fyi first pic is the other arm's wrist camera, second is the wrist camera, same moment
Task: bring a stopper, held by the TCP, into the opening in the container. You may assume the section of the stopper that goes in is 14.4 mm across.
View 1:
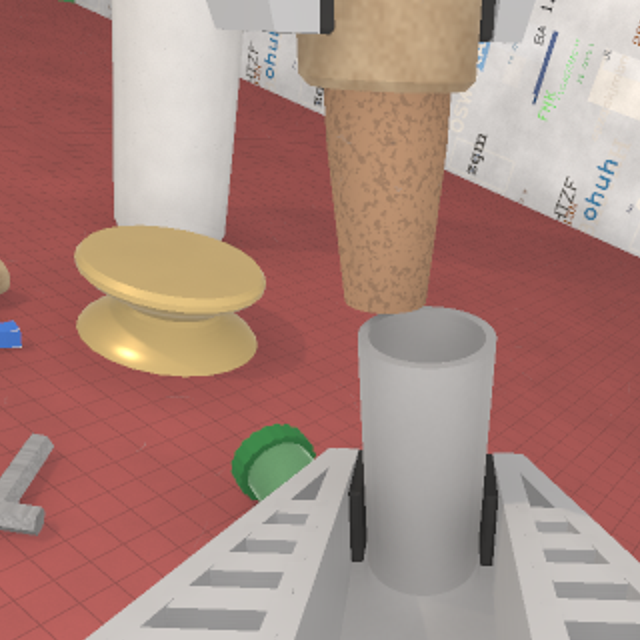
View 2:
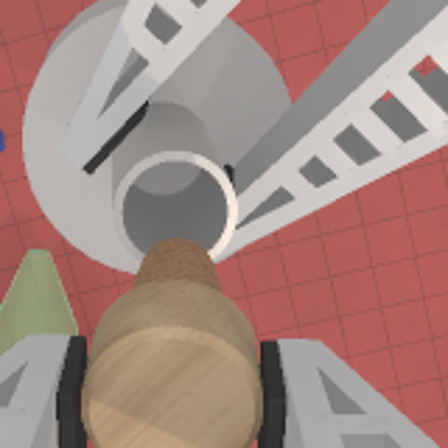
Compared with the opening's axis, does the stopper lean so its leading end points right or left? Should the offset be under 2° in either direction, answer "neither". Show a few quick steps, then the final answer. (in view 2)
Leading end at (177, 273)
30 mm back along its center line: (173, 372)
If it were straight, that would be at (193, 360)
The difference has a component of 22.4 px left
At about 8.56 px/mm, that's 22.4 / 8.56 = 2.6 mm
Its back end leans asin(2.6 / 30) = 5° that way, so its leading end points right
Answer: right
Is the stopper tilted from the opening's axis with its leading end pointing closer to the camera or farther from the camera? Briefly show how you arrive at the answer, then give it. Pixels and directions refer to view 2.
If it were straight, the stopper would be seen about 20° from end-on
It's seen about 23° from end-on
Its back end leans 23 - 20 = 3° farther from the camera, so its leading end points closer to the camera
Answer: closer
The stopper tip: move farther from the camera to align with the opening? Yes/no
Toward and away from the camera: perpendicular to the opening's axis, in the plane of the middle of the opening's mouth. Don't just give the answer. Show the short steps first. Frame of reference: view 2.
View 2: leading end at (177, 273), opening at (175, 213)
View 1: leading end at (385, 300), opening at (427, 335)
Let g be the gap along the axis, d the offset away from view 2's camera, and s the offset to the right in view 2
s ≈ -1.4 mm
In view 2 it looks 8.5 mm out along the axis: 0.28 g + 0.96 d + 0.02 s = 8.5
In view 1 it looks 4.4 mm out along the axis: 0.9 g + 0.27 d - 0.35 s = 4.4
Solving: g = 1.8 mm, d = 8.3 mm
Answer: no
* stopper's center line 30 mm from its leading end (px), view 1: (388, 33)
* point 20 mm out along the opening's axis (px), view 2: (185, 258)
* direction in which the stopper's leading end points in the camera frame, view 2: [0.00, -0.47, 0.88]
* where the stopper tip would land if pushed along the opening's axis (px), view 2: (176, 269)
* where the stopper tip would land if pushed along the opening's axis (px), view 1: (385, 313)
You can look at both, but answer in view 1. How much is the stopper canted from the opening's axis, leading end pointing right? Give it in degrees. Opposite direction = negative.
-2
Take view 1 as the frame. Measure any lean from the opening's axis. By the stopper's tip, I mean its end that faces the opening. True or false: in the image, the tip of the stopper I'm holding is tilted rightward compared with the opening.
False
